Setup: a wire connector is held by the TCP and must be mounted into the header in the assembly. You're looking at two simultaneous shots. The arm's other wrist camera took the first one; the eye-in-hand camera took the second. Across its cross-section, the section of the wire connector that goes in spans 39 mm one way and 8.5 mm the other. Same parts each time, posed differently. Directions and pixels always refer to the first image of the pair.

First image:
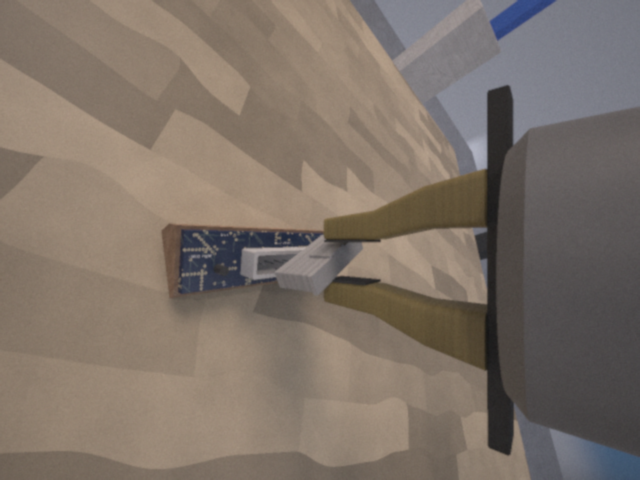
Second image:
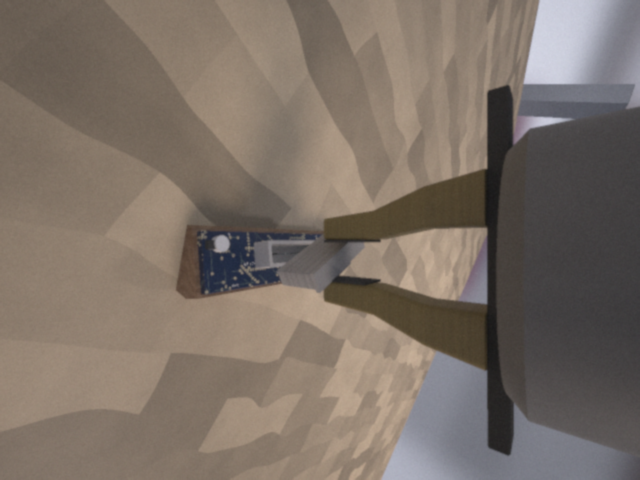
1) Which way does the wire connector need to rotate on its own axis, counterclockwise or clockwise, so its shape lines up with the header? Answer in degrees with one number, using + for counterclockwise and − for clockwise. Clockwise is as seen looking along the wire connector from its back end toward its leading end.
-26
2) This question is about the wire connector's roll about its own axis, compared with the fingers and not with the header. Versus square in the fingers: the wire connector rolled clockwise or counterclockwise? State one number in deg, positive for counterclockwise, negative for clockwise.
26
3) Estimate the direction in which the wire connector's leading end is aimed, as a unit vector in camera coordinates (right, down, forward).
[-0.78, 0.00, 0.63]
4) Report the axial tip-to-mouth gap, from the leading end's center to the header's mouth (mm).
6.2

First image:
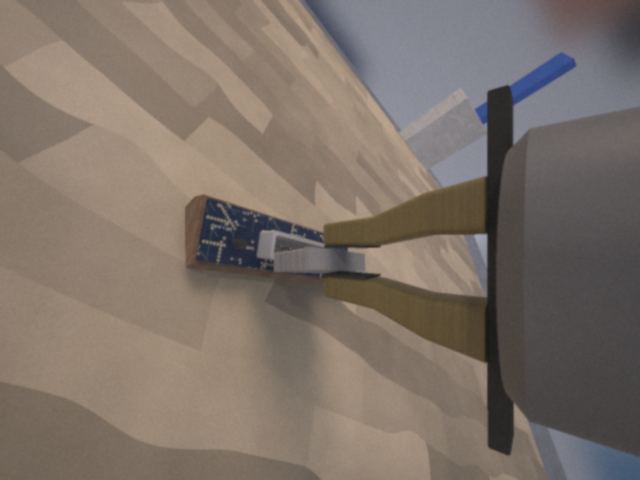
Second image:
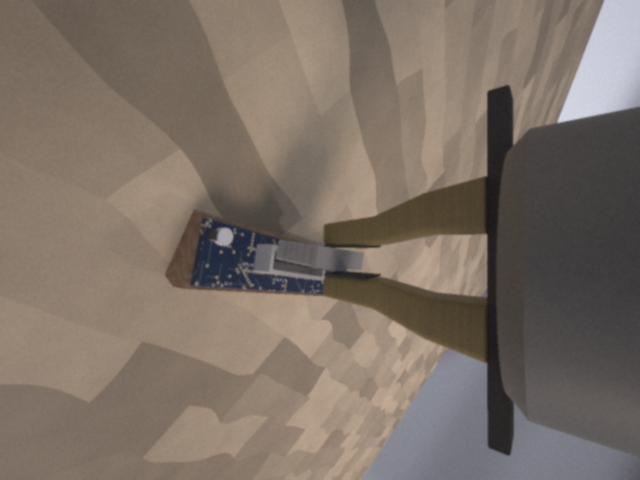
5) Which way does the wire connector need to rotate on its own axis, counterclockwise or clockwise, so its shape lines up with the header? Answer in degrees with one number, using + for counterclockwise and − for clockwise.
-5
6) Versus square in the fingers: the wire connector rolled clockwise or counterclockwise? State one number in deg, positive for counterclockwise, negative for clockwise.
-6
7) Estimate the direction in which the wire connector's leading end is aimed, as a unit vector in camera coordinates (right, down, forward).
[-0.74, 0.13, 0.66]
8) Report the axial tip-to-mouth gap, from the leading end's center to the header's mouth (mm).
0.6

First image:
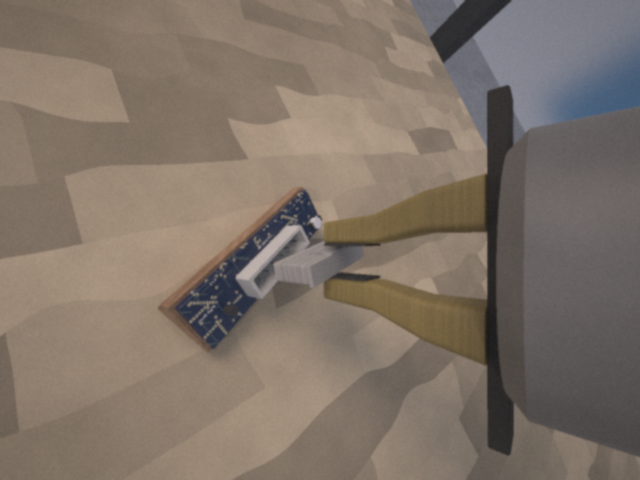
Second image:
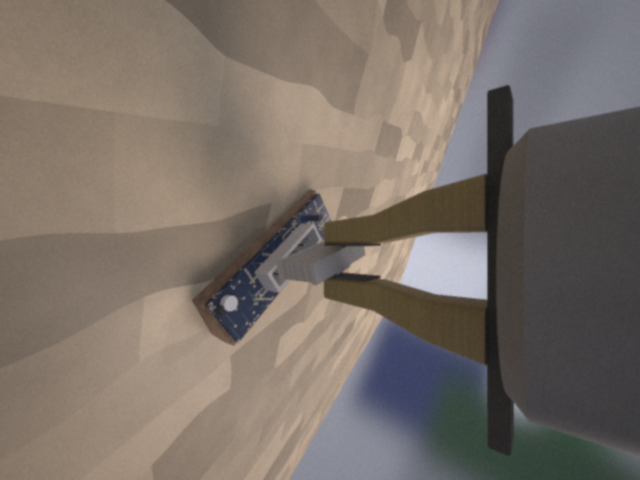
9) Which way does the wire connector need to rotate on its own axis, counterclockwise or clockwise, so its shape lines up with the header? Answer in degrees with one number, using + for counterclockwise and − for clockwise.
22
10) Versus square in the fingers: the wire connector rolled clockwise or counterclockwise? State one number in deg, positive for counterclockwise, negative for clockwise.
15
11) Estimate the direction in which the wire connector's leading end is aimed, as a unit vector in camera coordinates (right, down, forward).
[-0.78, 0.00, 0.63]
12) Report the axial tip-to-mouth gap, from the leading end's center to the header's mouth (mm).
9.7

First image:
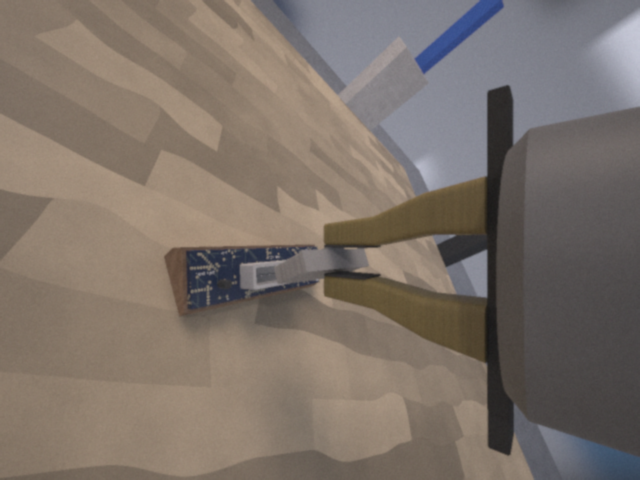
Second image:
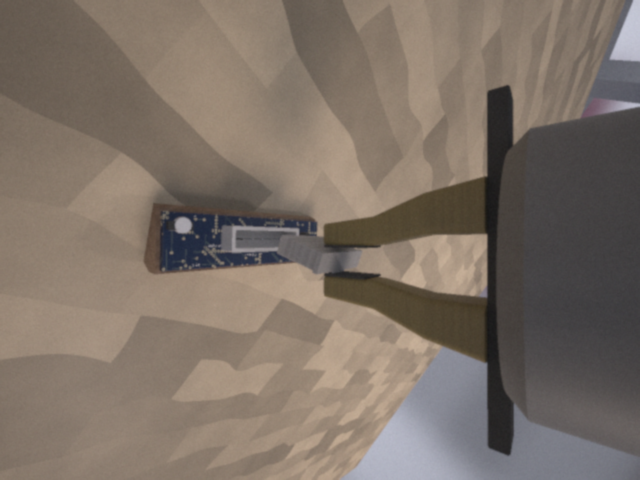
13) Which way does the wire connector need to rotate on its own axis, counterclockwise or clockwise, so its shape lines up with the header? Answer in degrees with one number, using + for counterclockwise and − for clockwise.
3
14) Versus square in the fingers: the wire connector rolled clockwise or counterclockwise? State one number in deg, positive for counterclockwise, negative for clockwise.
-1
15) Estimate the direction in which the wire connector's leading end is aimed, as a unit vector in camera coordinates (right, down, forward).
[-0.64, 0.35, 0.68]
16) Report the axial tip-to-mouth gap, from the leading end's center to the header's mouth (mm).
21.4

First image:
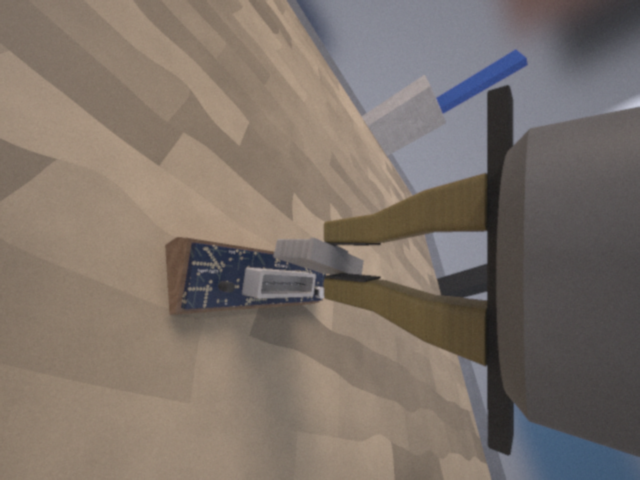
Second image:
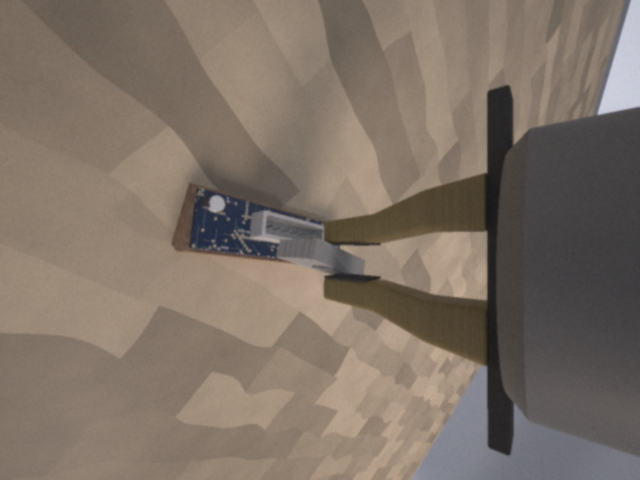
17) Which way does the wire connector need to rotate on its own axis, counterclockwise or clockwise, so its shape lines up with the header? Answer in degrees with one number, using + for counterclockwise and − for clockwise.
8
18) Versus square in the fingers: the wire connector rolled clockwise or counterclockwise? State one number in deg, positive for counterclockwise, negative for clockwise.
-16
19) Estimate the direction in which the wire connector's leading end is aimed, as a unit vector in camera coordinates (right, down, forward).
[-0.78, 0.00, 0.63]
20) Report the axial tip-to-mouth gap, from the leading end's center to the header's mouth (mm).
6.8

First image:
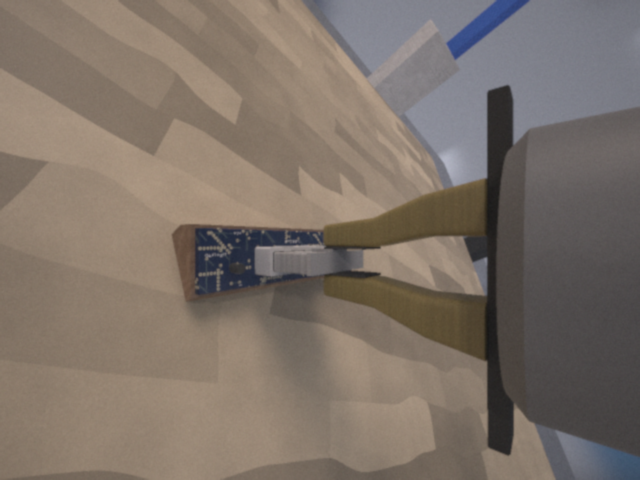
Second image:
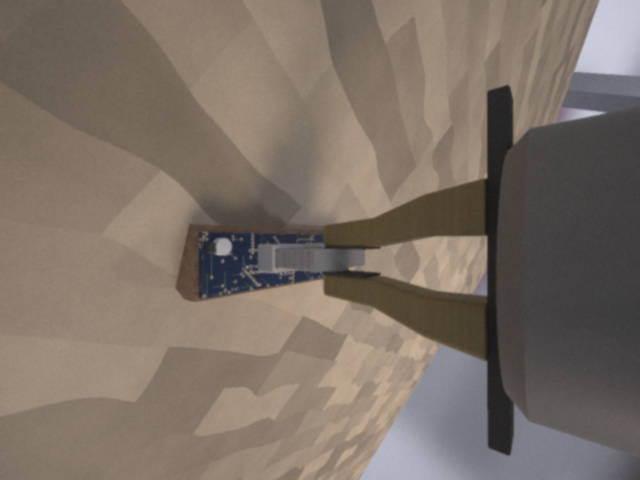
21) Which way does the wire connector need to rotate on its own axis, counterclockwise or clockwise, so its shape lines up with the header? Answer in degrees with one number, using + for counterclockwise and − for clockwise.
0
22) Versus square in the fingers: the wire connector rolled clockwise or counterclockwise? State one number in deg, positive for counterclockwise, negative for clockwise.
0
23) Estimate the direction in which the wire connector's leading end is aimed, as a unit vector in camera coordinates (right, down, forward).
[-0.78, 0.00, 0.63]
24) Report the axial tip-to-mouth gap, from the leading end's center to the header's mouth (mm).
0.2
